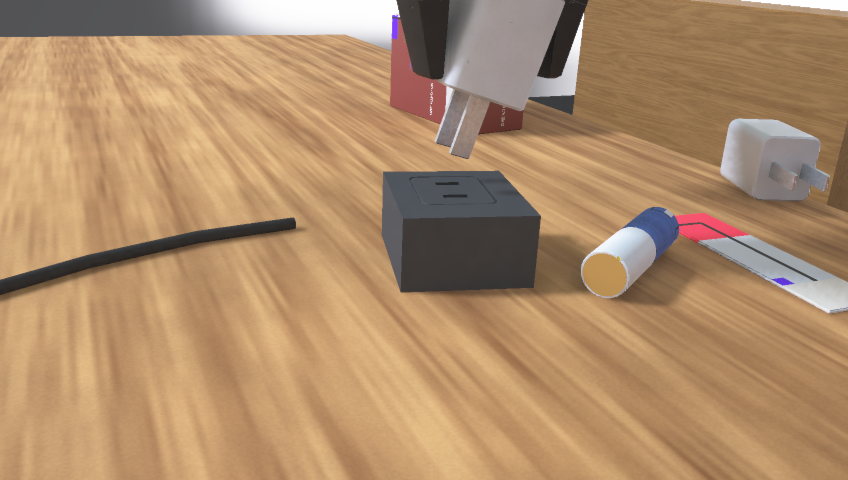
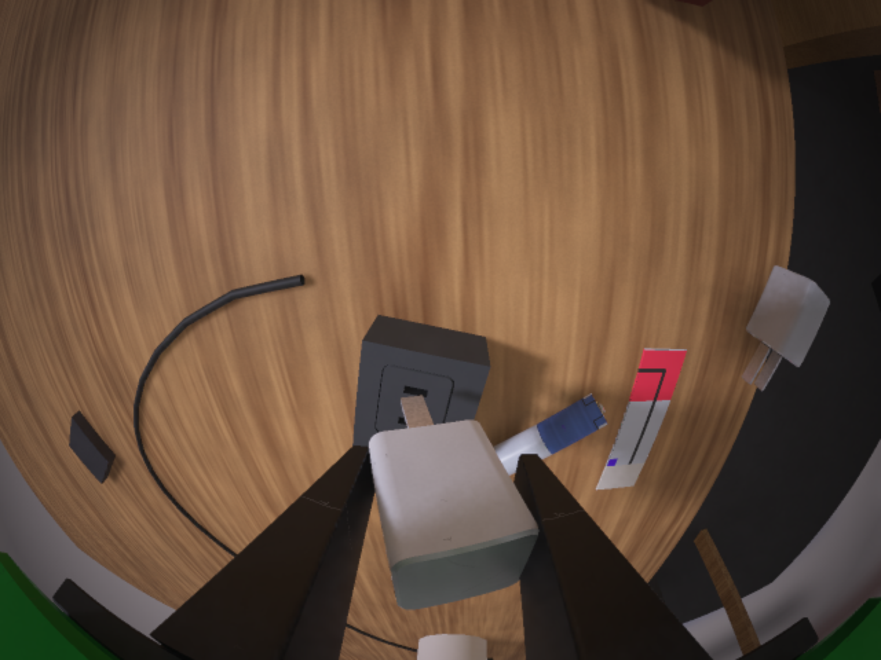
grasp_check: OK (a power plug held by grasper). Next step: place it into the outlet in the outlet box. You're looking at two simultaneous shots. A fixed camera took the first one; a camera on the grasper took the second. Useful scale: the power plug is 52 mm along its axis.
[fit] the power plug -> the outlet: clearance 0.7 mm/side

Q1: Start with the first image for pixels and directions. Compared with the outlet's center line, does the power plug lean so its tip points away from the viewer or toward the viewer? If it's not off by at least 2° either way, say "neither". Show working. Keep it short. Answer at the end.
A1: If it were straight, the power plug would be seen about 76° from end-on
It's seen about 82° from end-on
Its tail end leans 82 - 76 = 6° away from the viewer, so its tip points toward the viewer
Answer: Toward
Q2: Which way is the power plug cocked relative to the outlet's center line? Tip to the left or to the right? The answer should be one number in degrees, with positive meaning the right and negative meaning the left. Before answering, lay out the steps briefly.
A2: Tip at [450, 150]
30 mm back along its center line: [485, 56]
If it were straight, that would be at [456, 50]
The difference has a component of 29.7 px to the right
At about 3.4 px/mm, that's 29.7 / 3.4 = 8.7 mm
Its tail end leans asin(8.7 / 30) = 17° that way, so its tip points to the left
Answer: -17
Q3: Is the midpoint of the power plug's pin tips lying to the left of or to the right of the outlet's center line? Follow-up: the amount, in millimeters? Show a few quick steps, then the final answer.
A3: Tip at [450, 150], outlet at [451, 189]
Gap along the axis ≈ 10.9 mm
Pushed straight in, it lands at [449, 184]
Its miss has a component of 2.6 px to the left
Scale that way ≈ 3.23 px/mm
Offset = 2.6 / 3.23 = 0.8 mm
Answer: Left, 0.8 mm
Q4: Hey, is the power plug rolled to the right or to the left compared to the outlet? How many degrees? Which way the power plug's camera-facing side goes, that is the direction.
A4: Right, 10°
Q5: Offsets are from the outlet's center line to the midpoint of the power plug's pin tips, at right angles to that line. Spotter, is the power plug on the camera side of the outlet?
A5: No
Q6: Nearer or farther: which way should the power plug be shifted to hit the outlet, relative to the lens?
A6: Nearer
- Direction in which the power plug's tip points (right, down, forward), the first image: [-0.33, 0.90, 0.27]
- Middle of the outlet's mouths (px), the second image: [412, 407]
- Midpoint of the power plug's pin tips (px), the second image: [411, 415]
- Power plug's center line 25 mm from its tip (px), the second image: [432, 478]
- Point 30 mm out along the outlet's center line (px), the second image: [398, 474]
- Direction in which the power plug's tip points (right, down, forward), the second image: [-0.26, -0.40, 0.88]
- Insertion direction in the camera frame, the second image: [0.05, -0.39, 0.92]
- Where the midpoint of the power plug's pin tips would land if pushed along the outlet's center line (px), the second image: [415, 395]
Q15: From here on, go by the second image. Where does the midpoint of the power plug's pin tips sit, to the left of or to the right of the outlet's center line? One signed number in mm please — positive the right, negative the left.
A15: 0.2
